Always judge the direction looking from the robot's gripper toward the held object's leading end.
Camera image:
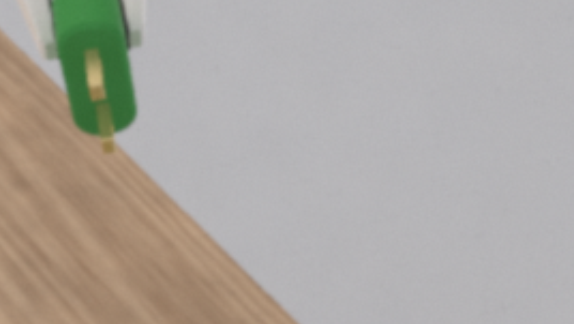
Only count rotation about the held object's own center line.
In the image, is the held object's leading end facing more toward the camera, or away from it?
toward
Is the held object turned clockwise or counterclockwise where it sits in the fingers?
clockwise
